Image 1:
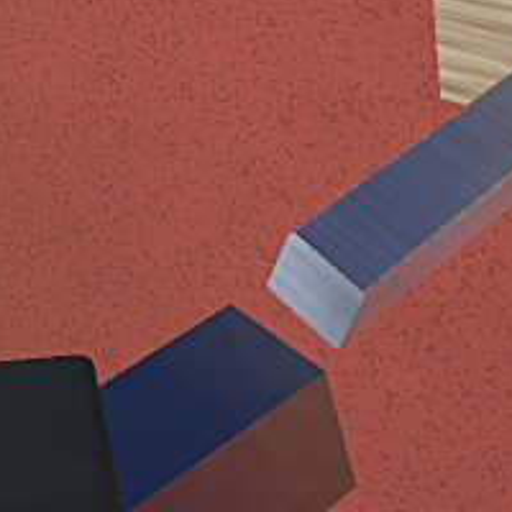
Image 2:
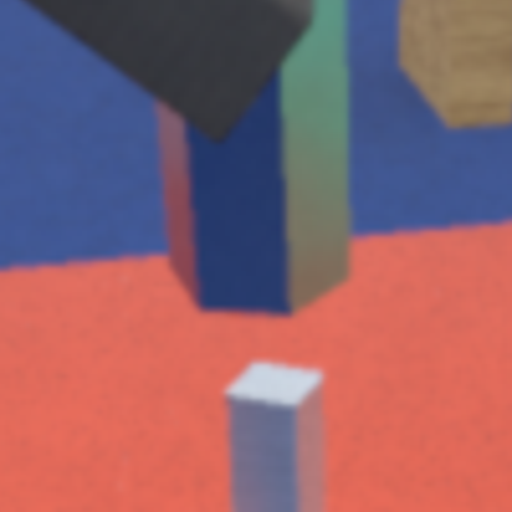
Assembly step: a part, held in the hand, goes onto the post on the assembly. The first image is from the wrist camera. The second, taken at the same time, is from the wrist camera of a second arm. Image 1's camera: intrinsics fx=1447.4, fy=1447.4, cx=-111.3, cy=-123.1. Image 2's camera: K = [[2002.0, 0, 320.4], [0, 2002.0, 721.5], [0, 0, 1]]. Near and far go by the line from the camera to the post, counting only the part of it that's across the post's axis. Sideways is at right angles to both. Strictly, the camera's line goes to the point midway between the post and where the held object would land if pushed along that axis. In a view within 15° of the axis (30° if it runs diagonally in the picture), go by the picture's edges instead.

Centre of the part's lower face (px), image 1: x=262, y=410
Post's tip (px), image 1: x=314, y=290
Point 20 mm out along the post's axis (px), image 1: x=184, y=390
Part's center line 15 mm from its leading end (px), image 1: x=161, y=481
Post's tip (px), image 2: x=274, y=383
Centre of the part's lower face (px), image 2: x=260, y=275
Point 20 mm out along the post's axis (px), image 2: x=270, y=228
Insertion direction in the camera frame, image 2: [0.01, 0.82, 0.58]
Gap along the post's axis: 11.0 mm
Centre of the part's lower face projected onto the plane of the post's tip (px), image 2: x=262, y=357
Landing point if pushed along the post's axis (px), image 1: x=329, y=355
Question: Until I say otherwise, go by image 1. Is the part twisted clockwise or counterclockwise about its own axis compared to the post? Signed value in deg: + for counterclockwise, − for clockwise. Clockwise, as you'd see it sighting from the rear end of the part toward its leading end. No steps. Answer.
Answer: 12
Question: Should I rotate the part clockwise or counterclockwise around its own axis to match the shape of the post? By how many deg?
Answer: Clockwise, 12°
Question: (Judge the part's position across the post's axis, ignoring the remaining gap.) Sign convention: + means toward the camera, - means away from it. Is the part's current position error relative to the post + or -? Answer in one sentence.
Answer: The error is -.
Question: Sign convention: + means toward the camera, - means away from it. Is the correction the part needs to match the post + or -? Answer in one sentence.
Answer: The correction is +.
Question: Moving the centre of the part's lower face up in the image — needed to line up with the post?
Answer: Yes
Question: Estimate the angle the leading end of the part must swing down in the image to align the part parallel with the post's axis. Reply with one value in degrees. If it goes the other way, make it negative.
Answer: -3
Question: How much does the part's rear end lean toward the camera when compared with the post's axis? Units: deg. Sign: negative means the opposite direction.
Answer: 5
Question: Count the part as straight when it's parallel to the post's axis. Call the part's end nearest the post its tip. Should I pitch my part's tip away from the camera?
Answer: No.
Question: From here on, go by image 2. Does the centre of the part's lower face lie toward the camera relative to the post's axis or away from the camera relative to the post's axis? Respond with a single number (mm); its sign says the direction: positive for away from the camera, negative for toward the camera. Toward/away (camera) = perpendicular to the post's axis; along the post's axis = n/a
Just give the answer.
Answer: 7.4
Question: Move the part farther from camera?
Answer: No
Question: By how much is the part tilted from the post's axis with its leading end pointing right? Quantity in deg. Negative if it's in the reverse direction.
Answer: 1
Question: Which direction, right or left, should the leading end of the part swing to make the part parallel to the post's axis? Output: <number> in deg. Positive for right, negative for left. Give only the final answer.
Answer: -1
